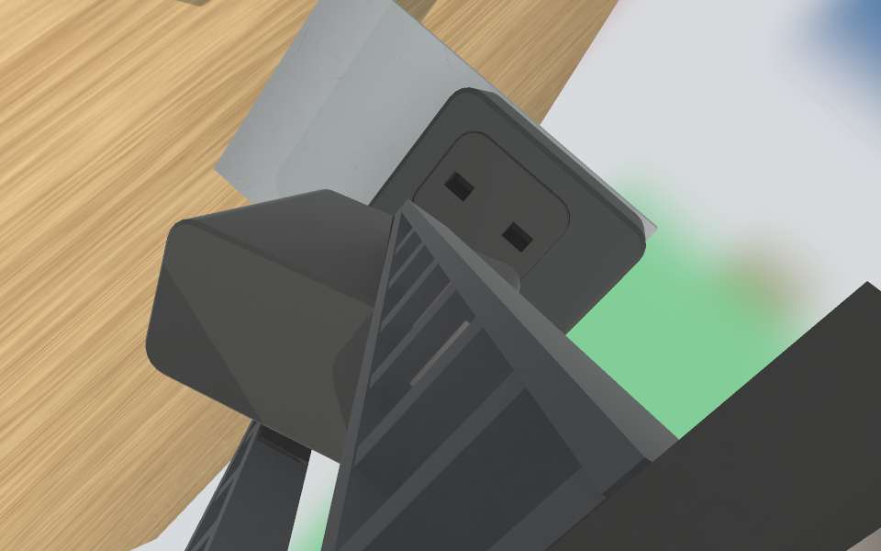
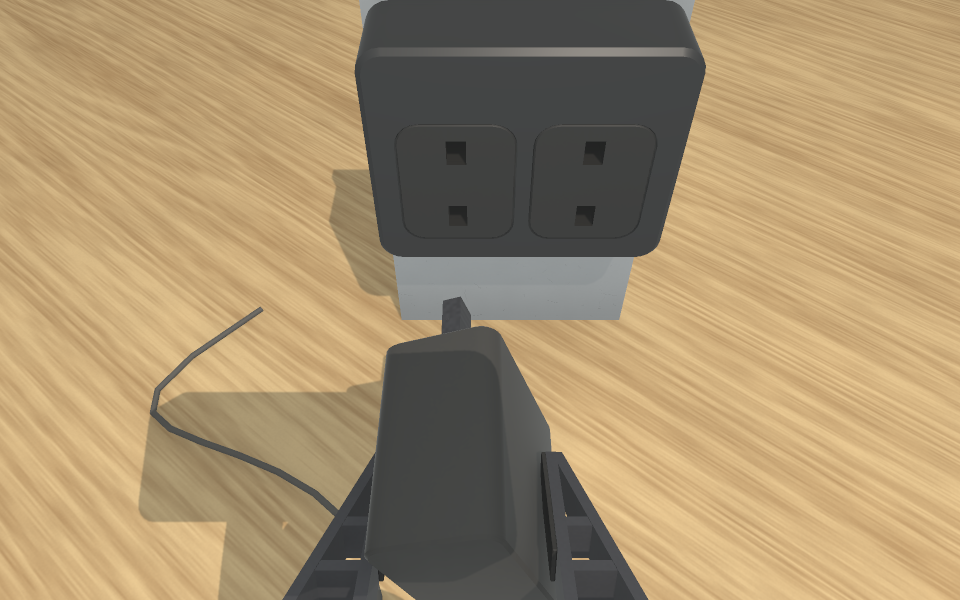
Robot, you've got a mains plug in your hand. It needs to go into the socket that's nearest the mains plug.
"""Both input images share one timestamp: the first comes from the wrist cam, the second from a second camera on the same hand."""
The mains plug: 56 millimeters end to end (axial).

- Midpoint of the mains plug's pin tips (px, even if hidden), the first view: (422, 265)
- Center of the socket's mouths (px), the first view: (488, 211)
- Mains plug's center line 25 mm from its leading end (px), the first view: (379, 296)
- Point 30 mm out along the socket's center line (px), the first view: (462, 228)
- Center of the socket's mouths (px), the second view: (457, 186)
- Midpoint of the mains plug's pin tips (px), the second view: (474, 336)
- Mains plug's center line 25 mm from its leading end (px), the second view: (473, 434)
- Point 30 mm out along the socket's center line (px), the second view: (454, 264)
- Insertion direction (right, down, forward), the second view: [0.00, -0.75, 0.66]
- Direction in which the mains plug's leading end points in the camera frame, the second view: [0.00, -0.75, 0.66]
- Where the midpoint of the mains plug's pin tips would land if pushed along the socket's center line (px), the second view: (475, 184)
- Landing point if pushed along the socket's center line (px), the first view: (478, 226)
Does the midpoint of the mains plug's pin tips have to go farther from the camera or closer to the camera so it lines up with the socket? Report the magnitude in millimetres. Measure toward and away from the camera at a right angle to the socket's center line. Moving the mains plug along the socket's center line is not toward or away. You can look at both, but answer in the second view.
1 mm farther
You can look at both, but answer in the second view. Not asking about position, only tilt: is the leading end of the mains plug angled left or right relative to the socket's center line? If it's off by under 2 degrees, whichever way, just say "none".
none
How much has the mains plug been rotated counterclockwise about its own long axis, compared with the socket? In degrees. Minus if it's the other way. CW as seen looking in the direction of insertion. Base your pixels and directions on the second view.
19
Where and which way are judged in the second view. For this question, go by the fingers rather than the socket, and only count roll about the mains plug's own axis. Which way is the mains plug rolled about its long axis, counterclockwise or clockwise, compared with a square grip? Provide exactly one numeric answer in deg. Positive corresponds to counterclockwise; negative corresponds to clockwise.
19
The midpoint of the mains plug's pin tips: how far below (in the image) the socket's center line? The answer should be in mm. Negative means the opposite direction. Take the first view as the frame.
4
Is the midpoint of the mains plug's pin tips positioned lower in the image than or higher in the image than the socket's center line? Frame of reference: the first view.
Lower
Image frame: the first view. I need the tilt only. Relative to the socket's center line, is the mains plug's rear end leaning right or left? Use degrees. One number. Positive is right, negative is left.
0
